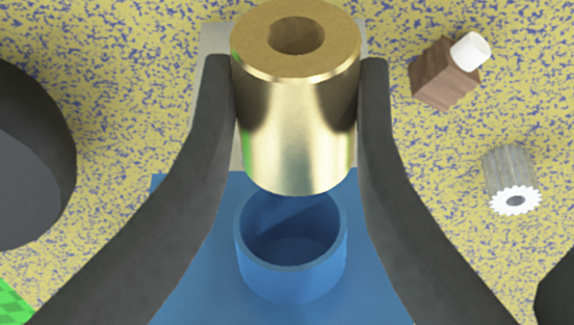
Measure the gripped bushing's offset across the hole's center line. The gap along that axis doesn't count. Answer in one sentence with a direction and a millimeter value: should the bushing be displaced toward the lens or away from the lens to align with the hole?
It should be displaced 3.4 mm away from the lens.
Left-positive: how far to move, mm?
2.4 mm
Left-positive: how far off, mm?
-2.4 mm
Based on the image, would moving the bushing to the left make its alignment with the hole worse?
No
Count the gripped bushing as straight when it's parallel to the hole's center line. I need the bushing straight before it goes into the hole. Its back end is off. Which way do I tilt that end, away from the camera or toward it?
Toward the camera.
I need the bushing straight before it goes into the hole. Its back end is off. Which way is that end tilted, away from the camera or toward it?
Away from the camera.
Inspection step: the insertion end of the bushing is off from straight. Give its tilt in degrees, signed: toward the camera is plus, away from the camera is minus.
2°
